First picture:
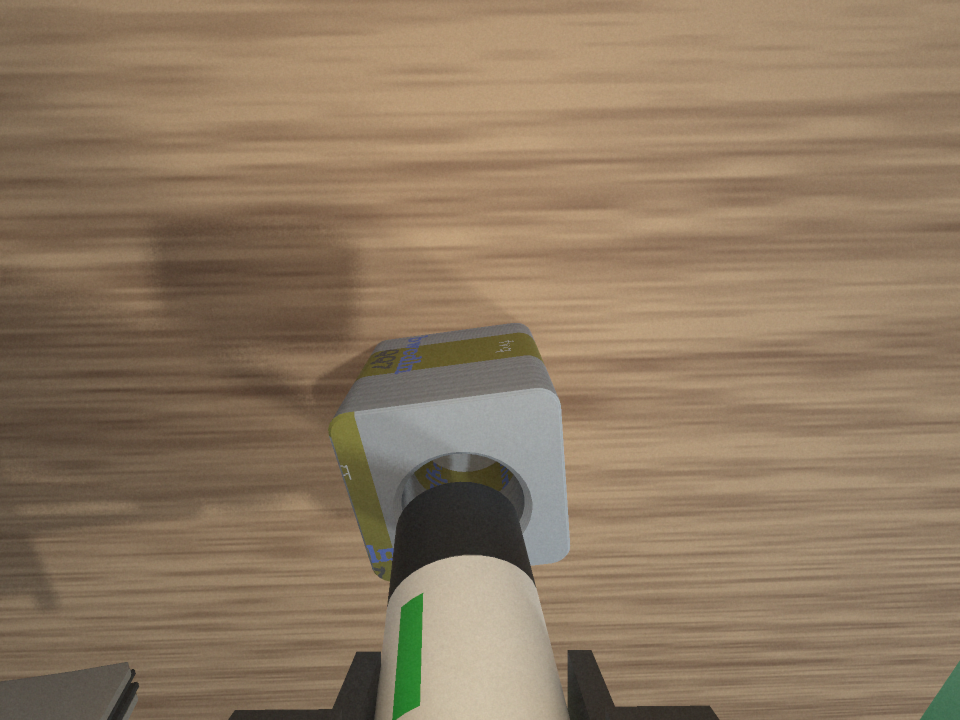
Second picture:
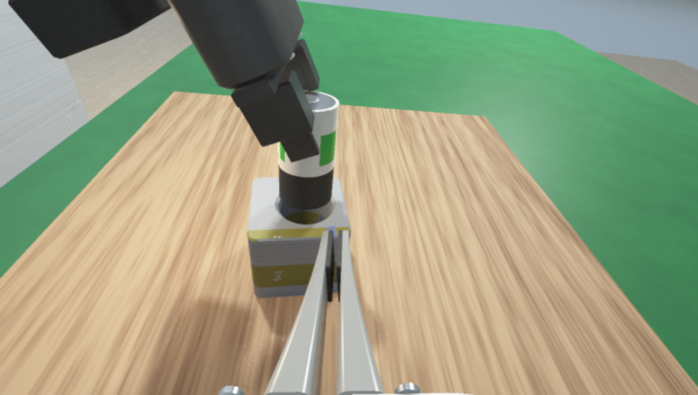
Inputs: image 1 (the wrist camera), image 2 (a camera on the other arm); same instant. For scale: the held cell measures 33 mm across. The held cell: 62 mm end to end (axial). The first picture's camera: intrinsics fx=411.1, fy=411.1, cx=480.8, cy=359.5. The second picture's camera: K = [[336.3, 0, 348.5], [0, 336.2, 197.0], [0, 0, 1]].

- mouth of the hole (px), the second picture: (306, 203)
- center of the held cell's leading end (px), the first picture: (458, 530)
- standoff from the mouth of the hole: 8.1 mm
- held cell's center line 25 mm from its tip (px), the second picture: (306, 159)
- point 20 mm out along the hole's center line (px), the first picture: (461, 569)
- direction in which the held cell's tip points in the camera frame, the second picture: [-0.09, 0.82, 0.56]
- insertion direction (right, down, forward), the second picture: [-0.10, 0.77, 0.63]
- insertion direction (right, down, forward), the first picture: [-0.02, -0.39, 0.92]
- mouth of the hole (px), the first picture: (463, 509)
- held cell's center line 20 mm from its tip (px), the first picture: (463, 598)
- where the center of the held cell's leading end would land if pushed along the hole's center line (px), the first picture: (459, 509)
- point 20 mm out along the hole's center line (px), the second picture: (306, 178)
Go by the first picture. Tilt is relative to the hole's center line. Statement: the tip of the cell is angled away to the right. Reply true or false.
false
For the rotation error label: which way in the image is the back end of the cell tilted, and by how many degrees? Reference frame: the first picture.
Right, 4.7°
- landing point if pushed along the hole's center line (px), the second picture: (305, 204)
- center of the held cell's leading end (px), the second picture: (305, 194)
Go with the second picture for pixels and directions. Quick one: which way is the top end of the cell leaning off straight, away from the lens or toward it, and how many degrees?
Away from the lens, 4.7°
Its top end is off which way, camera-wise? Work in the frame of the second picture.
Away from the camera.
